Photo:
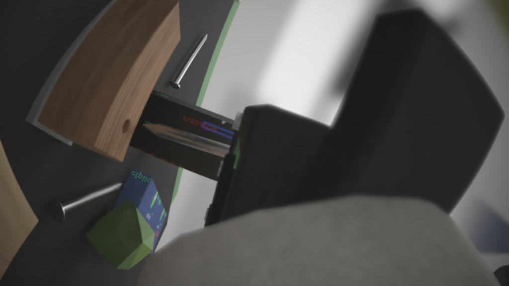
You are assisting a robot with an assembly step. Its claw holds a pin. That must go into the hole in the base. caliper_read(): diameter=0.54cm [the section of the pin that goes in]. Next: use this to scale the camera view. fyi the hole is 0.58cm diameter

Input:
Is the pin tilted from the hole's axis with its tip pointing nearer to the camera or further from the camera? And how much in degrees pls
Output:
1 deg further
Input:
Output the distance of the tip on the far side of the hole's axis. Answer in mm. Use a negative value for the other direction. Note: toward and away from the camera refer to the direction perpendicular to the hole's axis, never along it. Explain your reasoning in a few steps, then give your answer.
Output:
Tip at (143, 124), hole at (126, 127)
Gap along the axis ≈ 1.8 mm
Pushed straight in, it lands at (139, 123)
Its miss has a component of 11.3 px further from the camera
Scale that way ≈ 0.94 px/mm
Offset = 11.3 / 0.94 = 12.0 mm
Answer: 12.0
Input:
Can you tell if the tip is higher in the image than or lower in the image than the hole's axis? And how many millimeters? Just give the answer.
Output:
3.0 mm higher
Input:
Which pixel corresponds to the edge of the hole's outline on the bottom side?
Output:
(124, 134)
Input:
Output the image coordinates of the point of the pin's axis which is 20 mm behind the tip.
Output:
(184, 138)
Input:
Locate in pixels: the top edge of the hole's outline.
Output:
(128, 119)
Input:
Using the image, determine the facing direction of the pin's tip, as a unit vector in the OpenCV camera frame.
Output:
[-0.94, -0.30, -0.14]
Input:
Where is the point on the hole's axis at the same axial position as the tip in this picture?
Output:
(130, 128)
